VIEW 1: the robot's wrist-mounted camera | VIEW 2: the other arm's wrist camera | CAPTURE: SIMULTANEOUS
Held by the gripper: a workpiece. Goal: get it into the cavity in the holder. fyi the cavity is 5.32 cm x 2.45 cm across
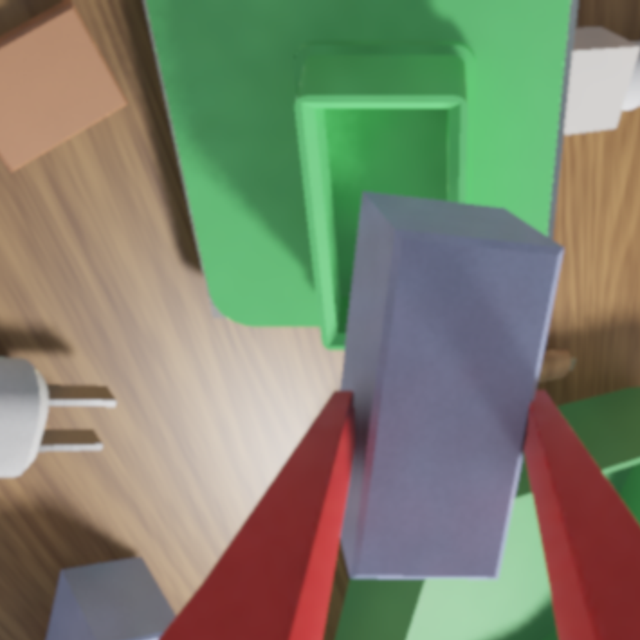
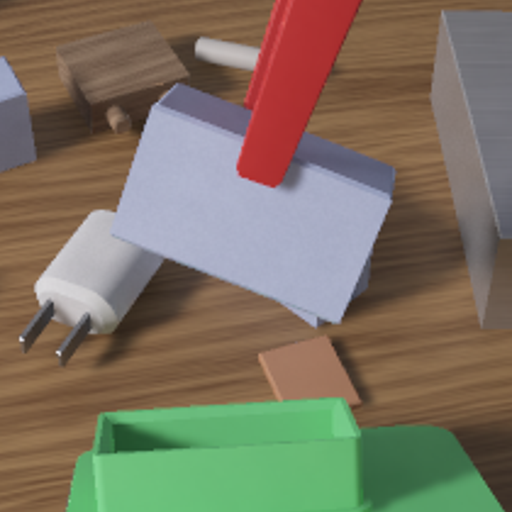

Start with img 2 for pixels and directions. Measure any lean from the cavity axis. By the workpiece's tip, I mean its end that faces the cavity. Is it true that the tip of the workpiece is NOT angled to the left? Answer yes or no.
no
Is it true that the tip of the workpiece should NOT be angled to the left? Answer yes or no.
yes
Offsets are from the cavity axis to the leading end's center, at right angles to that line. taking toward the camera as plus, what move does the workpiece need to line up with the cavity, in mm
-5.6 mm
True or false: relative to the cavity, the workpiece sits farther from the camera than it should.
False
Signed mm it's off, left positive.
-3.5 mm
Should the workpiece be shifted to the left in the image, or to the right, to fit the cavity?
It should be shifted to the left.
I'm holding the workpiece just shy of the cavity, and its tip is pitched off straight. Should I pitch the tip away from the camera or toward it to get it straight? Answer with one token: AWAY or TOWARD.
TOWARD
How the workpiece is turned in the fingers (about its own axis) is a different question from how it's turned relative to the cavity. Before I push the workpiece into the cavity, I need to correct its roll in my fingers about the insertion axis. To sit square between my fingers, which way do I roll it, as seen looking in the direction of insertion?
Counterclockwise
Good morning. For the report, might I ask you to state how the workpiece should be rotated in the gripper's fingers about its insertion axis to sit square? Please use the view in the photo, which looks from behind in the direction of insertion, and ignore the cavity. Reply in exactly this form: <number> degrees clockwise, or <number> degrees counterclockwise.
8.5 degrees counterclockwise
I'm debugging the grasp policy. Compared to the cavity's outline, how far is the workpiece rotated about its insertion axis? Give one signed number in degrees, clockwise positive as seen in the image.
10.9°
